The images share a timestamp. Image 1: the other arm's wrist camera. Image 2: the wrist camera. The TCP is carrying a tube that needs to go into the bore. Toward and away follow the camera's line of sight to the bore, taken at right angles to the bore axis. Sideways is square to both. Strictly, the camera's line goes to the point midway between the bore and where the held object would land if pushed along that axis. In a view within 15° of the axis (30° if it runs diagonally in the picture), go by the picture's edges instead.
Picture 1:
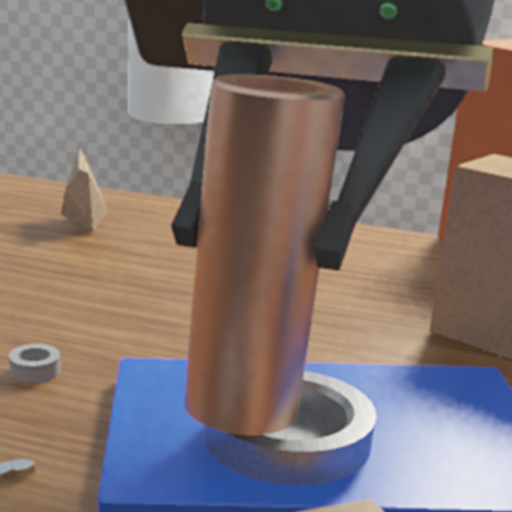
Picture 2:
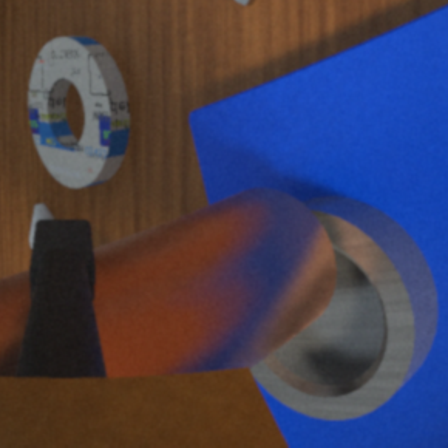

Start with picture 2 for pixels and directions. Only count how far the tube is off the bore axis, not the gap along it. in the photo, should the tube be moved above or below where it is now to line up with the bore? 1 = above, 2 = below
2

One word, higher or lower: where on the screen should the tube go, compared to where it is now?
lower

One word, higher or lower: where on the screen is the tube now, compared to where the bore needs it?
higher

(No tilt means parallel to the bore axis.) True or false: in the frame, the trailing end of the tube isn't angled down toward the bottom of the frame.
False

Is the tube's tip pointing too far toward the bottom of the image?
No

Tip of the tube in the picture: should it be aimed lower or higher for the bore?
lower
